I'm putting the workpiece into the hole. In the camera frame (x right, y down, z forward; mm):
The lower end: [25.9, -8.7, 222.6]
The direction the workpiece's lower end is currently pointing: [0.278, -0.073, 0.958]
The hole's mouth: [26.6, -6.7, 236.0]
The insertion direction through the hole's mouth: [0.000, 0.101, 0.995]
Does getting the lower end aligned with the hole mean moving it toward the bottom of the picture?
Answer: Yes

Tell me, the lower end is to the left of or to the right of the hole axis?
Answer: Left

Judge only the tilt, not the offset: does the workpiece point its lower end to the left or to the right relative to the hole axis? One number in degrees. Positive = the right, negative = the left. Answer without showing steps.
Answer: 16

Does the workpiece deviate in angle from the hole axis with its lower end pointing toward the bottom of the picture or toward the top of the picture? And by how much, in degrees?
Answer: 10° up
